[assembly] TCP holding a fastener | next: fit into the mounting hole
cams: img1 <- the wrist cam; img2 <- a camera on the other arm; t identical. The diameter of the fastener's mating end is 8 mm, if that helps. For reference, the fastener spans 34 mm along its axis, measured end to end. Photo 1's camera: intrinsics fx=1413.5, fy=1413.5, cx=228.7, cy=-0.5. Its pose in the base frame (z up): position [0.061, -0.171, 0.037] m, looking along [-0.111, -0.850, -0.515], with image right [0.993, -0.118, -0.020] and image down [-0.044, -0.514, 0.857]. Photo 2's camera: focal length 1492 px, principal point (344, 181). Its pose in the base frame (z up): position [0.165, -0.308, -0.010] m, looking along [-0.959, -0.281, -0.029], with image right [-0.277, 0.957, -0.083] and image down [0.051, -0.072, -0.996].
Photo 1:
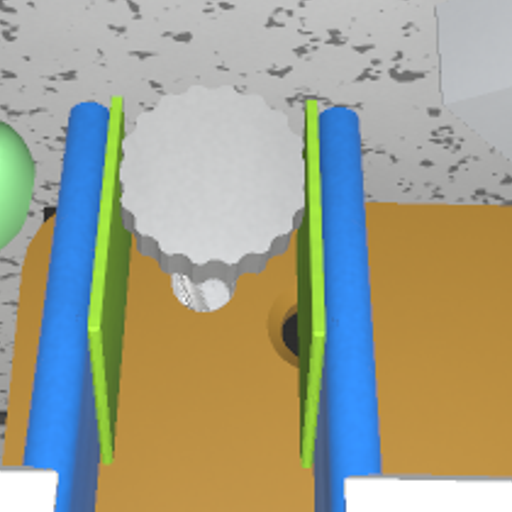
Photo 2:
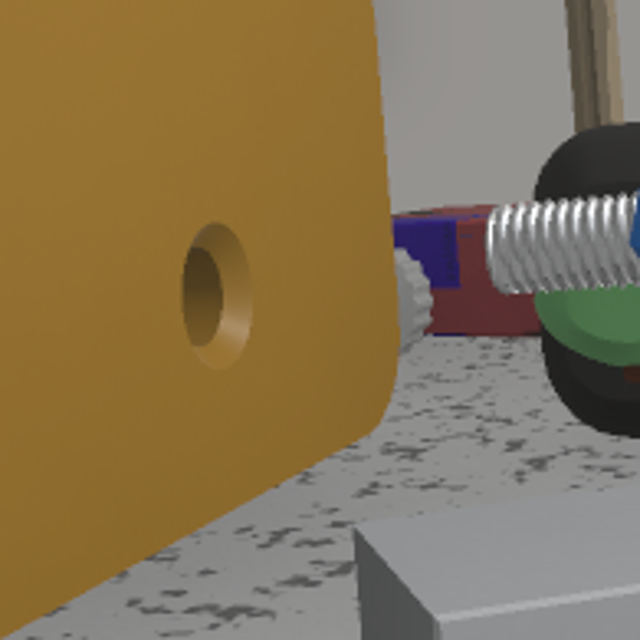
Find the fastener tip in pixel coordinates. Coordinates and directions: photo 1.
(204, 281)
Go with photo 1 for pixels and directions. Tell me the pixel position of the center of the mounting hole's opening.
(313, 325)
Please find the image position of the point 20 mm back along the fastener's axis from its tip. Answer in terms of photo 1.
(209, 222)
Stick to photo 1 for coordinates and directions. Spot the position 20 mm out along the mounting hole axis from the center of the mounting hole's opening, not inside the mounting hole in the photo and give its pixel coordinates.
(324, 272)
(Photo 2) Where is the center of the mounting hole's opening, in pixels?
(218, 296)
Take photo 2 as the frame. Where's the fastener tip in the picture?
(499, 249)
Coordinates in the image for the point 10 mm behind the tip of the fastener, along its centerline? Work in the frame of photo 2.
(612, 241)
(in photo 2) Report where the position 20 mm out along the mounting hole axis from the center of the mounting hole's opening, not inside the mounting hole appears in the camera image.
(444, 287)
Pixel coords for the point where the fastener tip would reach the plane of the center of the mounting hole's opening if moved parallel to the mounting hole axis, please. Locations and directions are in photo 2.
(292, 259)
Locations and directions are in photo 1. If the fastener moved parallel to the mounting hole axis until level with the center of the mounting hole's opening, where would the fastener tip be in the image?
(204, 333)
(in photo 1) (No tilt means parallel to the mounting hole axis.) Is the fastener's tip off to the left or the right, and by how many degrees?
The left, 2°
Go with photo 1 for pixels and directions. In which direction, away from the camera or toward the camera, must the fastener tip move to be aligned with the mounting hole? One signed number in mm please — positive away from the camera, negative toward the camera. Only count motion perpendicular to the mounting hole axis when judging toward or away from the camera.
3
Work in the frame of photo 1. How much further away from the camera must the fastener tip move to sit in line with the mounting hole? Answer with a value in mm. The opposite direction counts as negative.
3
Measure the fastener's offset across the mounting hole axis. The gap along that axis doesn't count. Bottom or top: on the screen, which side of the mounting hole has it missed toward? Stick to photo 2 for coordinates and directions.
top
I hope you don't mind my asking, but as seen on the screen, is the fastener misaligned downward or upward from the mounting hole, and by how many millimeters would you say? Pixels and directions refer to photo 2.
Upward, 3 mm
